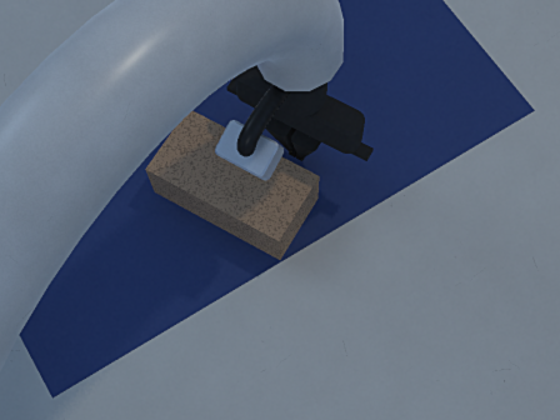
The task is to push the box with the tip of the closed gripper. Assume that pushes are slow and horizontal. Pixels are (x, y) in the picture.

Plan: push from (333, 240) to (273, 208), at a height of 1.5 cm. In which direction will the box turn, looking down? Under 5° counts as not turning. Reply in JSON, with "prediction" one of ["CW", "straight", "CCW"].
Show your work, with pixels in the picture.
In the picture, it goes mostly left.
The center of mass is at (234, 184).
The push's line passes through the center of mass.
Pushing left, through the center of mass, slides it with almost no turn.
Answer: {"prediction": "straight"}
